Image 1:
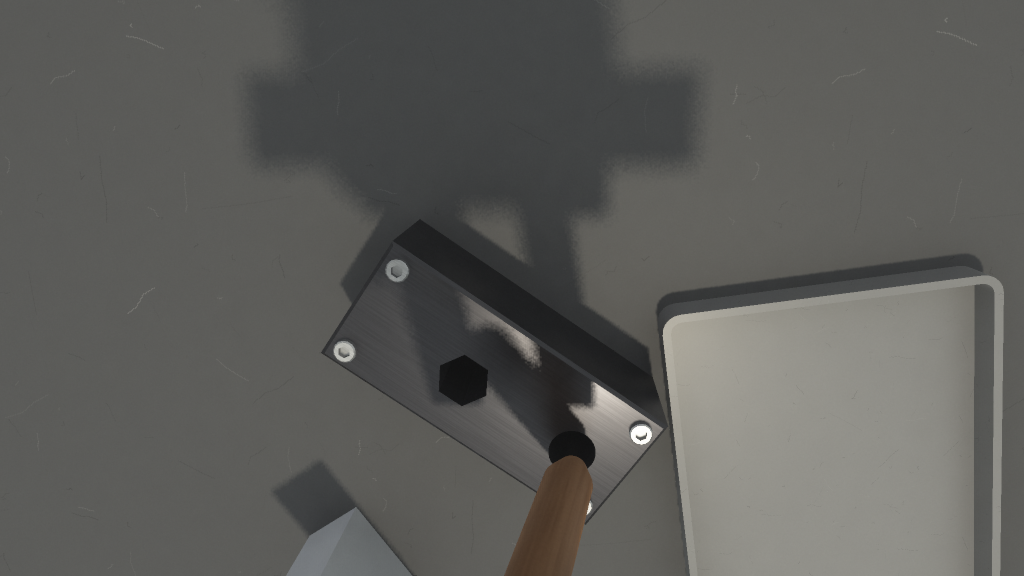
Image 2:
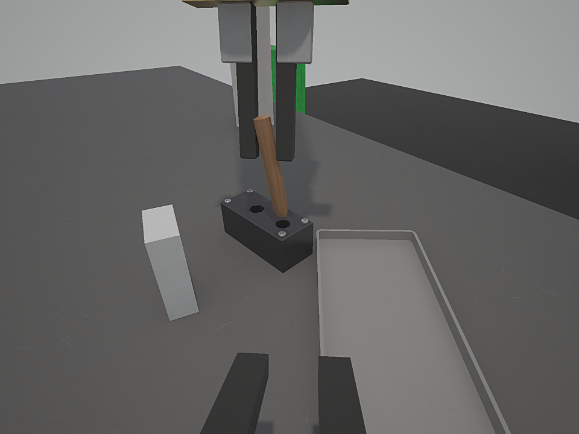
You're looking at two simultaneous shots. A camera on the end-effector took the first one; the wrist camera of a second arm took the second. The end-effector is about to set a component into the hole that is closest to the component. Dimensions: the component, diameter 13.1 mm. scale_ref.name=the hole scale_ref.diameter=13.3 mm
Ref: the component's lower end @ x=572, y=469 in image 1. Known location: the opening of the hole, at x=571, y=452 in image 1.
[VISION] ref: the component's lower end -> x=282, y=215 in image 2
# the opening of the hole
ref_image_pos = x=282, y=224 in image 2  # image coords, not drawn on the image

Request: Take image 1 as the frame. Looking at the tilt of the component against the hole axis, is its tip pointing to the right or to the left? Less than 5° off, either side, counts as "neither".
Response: right

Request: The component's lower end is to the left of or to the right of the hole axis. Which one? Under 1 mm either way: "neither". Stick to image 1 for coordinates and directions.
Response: neither

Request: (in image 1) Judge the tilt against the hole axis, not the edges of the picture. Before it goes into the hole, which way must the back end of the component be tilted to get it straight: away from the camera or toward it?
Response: The back end must be tilted 2° away from the camera.

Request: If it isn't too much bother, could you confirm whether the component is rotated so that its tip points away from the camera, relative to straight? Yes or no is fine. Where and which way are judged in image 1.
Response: Yes
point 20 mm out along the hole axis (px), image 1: x=572, y=490
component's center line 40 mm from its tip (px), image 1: x=543, y=558
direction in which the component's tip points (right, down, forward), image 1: [0.23, -0.23, 0.94]
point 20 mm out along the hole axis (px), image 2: x=282, y=204
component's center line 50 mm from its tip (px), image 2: x=271, y=161
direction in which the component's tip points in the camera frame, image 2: [0.17, 0.85, 0.49]
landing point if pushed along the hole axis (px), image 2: x=282, y=224
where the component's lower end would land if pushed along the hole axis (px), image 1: x=571, y=452
